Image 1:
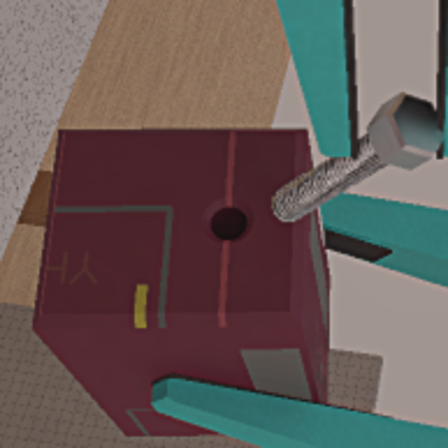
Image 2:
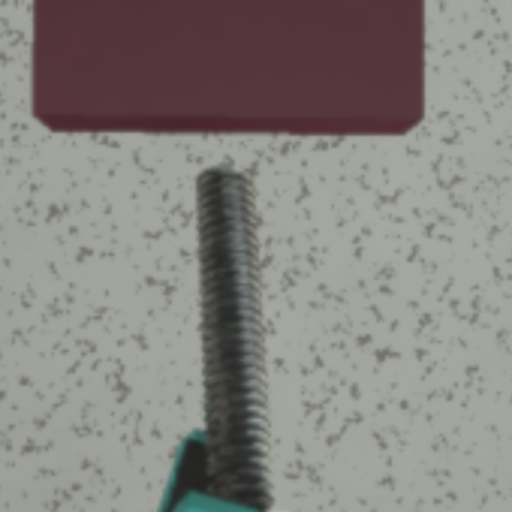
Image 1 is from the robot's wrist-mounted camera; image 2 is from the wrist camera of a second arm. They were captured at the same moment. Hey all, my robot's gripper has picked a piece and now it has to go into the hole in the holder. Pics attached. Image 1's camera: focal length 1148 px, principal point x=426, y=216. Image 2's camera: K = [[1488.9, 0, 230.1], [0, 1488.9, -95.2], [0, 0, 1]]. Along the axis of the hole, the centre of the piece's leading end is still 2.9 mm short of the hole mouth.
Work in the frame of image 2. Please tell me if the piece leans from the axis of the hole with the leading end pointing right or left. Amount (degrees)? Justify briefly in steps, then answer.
Leading end at x=224, y=177
20 mm back along its center line: x=239, y=487
If it were straight, that would be at x=221, y=485
The difference has a component of 17.7 px right
At about 16.22 px/mm, that's 17.7 / 16.22 = 1.1 mm
Its tail end leans asin(1.1 / 20) = 3° that way, so its leading end points left
Answer: 3° left
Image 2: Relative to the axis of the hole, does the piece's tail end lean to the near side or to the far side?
near side
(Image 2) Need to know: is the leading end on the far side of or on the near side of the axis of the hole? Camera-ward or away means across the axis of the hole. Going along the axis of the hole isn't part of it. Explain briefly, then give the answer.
Image 2: leading end at x=224, y=177, hole at x=230, y=123
Image 1: leading end at x=285, y=206, hole at x=227, y=220
Let g be the gap along the axis, d the offset away from image 2's camera, and s the offset to the right in image 2
s ≈ -0.4 mm
In image 2 it looks 3.5 mm out along the axis: 1.0 g - 0.09 d = 3.5
In image 1 it looks 6.6 mm across the axis (right is positive): -0.94 d - 0.33 s = 6.6
Solving: g = 2.9 mm, d = -6.9 mm
Answer: near side
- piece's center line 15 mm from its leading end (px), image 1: x=357, y=161
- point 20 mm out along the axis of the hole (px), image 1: x=200, y=136
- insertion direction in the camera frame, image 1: [-0.02, 0.42, 0.91]
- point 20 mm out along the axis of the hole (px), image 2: x=227, y=410
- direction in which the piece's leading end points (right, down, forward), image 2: [-0.05, -0.79, 0.62]
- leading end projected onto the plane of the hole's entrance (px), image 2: x=225, y=133
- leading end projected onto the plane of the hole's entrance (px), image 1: x=287, y=217
